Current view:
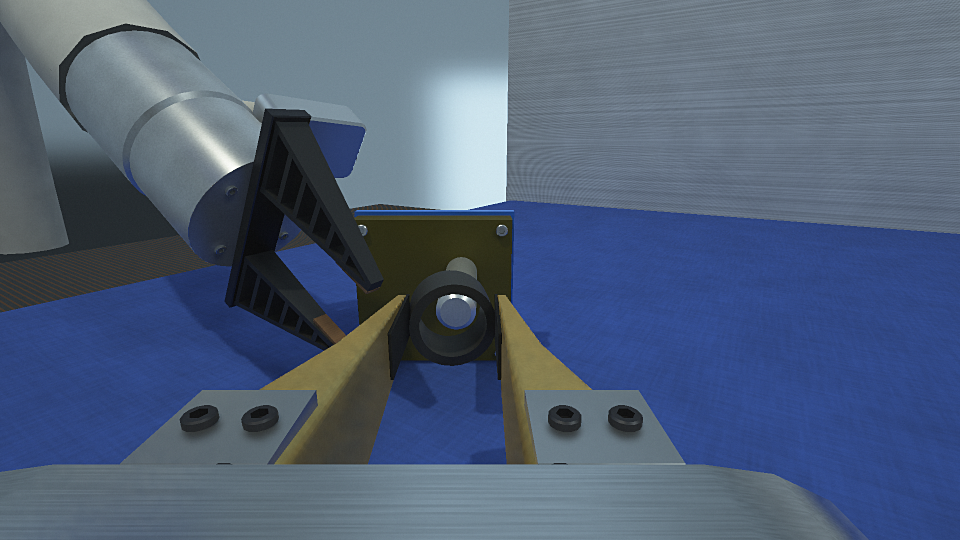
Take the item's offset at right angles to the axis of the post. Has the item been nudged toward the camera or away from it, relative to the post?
Toward it

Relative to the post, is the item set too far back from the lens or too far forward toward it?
Too far forward toward the lens, 12.8 mm.

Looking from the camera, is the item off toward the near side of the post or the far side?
Near side

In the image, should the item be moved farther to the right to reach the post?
Yes

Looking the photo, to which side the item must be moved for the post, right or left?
Right

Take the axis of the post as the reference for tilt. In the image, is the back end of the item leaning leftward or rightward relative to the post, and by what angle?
Rightward, 8°

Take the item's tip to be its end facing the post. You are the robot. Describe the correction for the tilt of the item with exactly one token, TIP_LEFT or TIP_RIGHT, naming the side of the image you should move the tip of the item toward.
TIP_RIGHT

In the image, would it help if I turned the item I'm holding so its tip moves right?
Yes
